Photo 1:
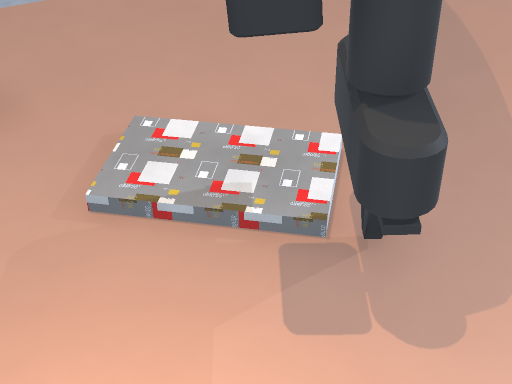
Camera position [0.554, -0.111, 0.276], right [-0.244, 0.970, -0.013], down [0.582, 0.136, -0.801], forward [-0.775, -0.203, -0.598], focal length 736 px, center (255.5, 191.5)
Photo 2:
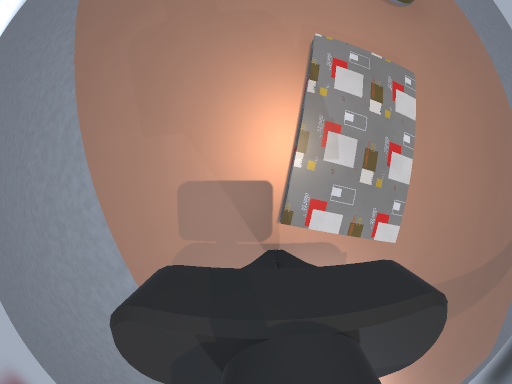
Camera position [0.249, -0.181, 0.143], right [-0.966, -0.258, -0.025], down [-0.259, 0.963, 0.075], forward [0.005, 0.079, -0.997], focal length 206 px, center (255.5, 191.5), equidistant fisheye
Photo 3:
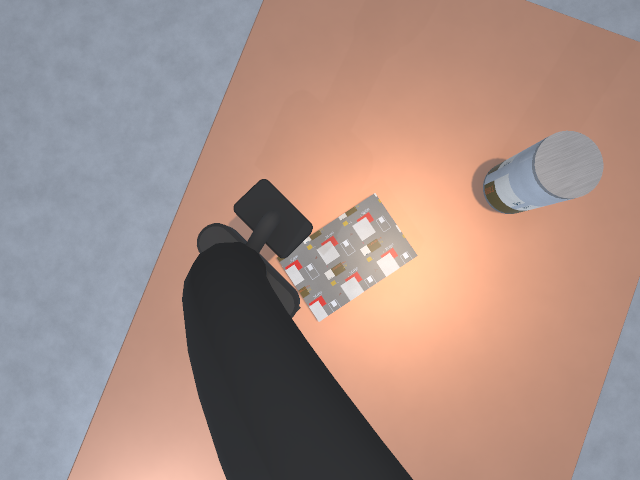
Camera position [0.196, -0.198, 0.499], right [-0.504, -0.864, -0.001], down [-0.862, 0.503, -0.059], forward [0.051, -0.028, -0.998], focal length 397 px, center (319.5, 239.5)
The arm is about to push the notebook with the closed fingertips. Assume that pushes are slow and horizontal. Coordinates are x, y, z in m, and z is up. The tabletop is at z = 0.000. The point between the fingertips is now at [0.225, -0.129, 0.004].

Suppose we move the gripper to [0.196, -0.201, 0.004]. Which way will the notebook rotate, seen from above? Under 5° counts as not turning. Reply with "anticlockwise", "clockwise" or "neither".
neither

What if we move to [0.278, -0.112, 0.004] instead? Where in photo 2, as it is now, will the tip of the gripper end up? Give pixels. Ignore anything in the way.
[199, 258]

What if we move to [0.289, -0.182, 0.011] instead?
[203, 159]

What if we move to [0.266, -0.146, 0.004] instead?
[224, 218]
